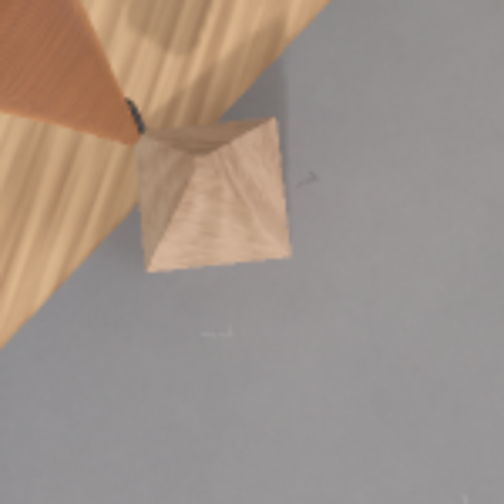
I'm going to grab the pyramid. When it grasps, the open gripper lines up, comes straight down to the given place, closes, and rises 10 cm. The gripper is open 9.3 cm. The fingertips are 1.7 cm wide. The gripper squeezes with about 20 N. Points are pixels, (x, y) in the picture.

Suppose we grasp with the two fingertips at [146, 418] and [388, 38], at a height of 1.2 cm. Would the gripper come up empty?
Yes.
